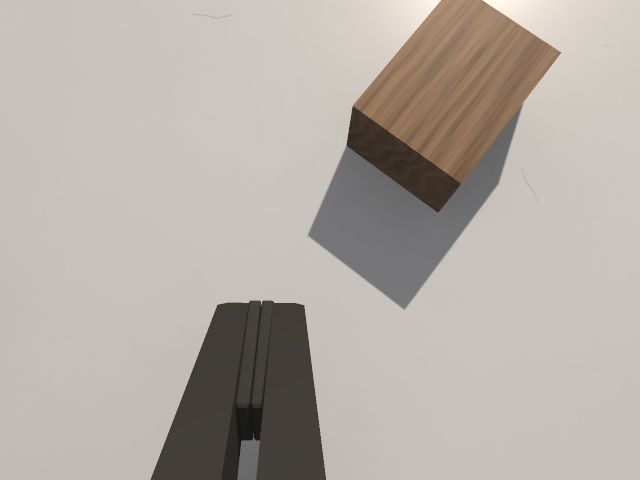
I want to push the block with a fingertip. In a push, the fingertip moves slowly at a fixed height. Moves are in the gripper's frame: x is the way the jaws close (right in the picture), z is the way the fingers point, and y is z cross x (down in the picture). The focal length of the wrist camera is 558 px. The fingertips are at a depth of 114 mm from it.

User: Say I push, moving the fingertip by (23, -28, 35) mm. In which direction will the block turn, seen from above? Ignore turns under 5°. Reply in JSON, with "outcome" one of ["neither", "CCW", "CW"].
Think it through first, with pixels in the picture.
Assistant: The push goes from (262, 317) to (372, 115).
In the picture, it goes mostly up.
The center of mass is at (446, 102). Projected to the push's height, it's at (449, 96).
The push's line passes left of the center of mass.
Pushing up, left of the center of mass, turns it clockwise.
Answer: {"outcome": "CW"}
